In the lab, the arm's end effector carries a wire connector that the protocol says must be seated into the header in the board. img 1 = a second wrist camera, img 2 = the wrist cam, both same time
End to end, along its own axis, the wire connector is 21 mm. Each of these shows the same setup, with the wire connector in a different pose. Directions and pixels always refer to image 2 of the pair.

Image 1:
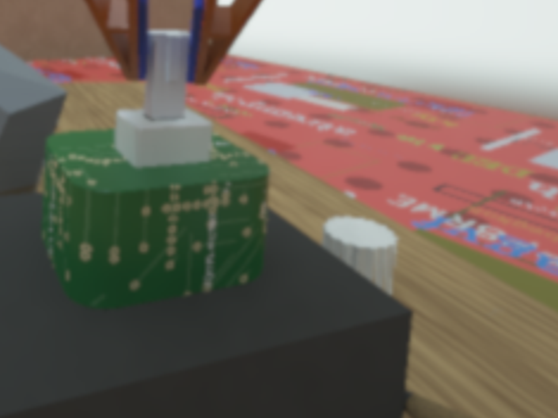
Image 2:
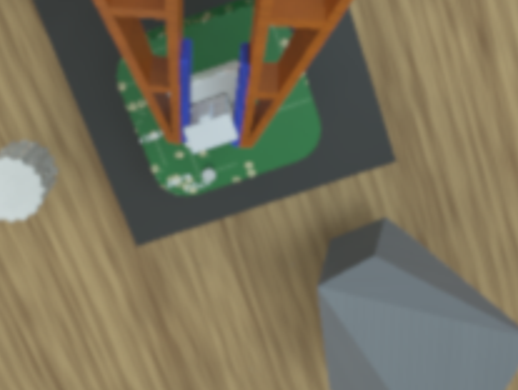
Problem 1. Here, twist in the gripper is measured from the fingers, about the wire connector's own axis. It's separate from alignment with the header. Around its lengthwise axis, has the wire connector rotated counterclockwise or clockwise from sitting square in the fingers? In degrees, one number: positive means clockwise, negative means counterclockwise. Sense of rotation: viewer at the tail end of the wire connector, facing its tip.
-23
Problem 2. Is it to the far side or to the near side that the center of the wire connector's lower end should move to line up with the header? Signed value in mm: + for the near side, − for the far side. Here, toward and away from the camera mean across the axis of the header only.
0
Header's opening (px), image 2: (212, 108)
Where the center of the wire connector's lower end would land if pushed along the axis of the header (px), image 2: (212, 108)

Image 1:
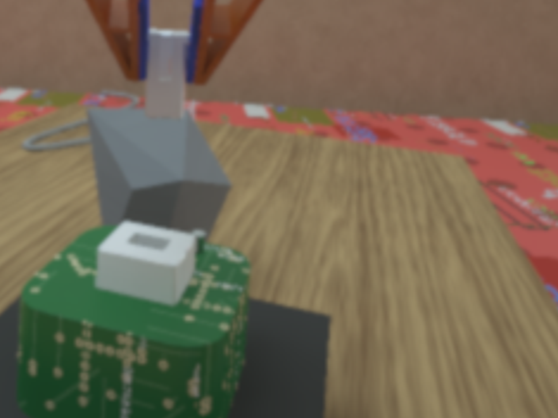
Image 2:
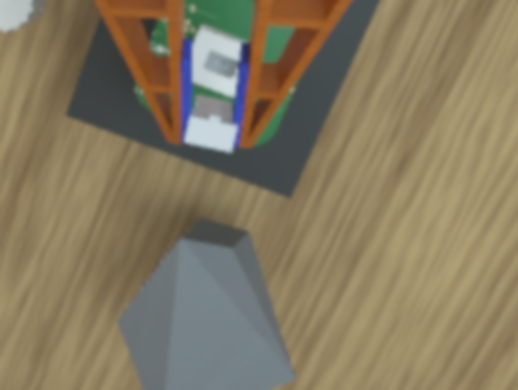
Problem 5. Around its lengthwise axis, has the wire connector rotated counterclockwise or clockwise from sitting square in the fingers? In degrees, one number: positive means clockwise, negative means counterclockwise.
10
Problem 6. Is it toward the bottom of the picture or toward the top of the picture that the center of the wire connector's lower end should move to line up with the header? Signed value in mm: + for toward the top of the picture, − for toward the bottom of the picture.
5
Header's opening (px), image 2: (221, 64)
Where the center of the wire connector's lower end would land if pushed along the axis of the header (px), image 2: (214, 82)

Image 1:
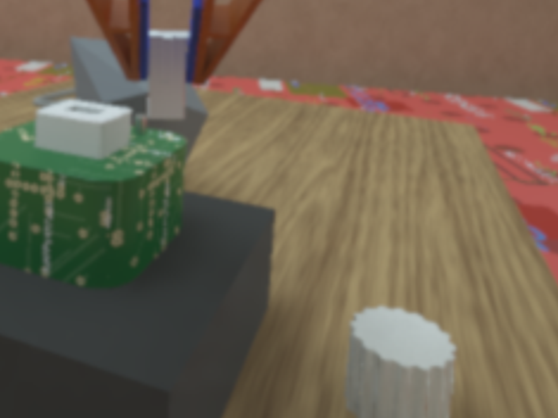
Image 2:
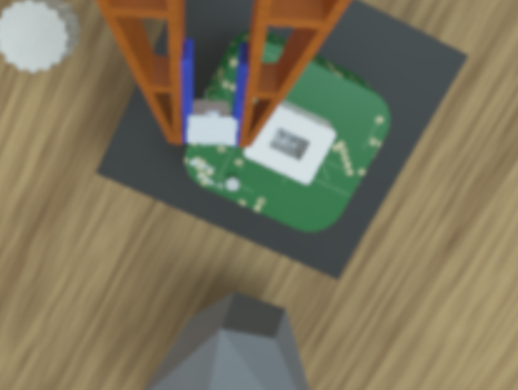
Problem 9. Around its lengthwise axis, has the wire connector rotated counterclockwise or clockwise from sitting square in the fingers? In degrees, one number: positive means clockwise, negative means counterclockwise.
0
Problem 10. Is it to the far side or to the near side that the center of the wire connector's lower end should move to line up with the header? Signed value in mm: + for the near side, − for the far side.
-12
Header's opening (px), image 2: (289, 144)
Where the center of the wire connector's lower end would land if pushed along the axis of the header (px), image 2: (210, 109)

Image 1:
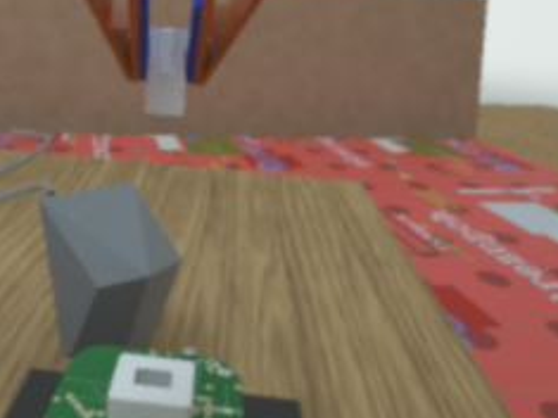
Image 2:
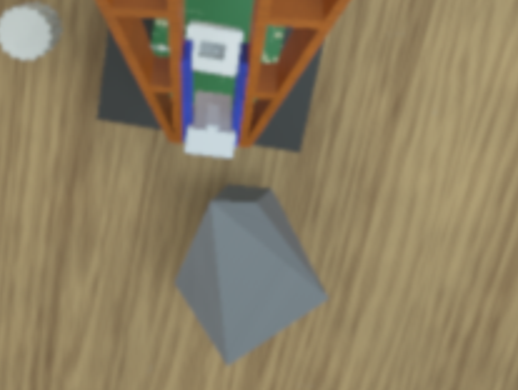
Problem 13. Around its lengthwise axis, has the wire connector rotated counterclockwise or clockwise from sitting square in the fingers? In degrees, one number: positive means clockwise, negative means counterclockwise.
4
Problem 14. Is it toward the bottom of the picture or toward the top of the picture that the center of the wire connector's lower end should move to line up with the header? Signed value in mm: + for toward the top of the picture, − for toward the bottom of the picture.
0
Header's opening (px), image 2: (212, 50)
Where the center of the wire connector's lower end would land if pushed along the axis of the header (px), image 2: (216, 51)

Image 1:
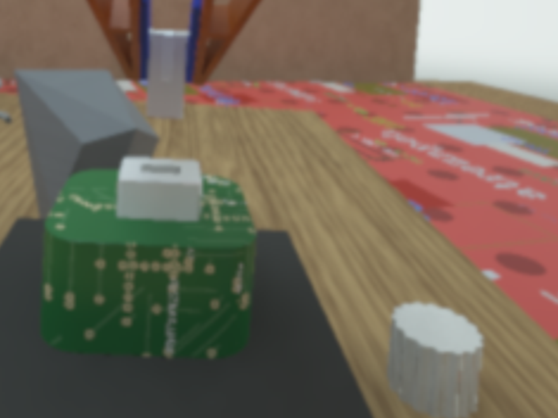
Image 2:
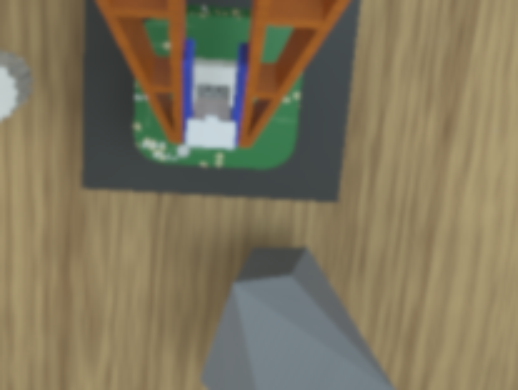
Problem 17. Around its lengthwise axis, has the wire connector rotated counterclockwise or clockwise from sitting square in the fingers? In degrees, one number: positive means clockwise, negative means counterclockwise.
0
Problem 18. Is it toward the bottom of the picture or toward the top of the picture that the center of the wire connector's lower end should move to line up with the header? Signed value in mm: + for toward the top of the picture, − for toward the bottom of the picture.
0
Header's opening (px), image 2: (213, 95)
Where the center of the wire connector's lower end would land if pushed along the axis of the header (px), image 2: (213, 95)

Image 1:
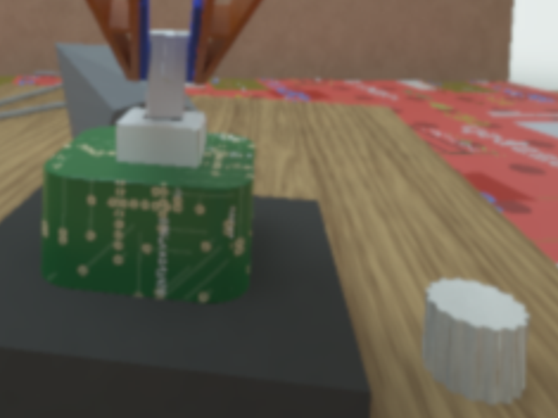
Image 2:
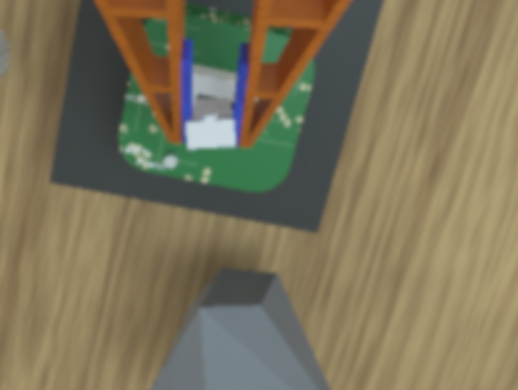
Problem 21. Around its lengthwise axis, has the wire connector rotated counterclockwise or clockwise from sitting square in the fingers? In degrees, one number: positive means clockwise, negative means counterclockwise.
-7
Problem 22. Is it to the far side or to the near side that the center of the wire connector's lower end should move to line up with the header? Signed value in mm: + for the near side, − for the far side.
0
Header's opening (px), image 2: (213, 108)
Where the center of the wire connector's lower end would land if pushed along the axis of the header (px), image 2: (212, 108)
